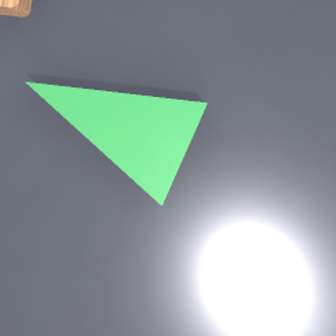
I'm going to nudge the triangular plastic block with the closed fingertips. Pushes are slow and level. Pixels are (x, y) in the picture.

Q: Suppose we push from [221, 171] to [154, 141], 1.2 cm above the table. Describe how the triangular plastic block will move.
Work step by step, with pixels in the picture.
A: In the picture, it goes mostly left.
The center of mass is at [132, 129].
The push's line passes through the center of mass.
Pushing left, through the center of mass, slides it with almost no turn.
Answer: It slides along with almost no turn.
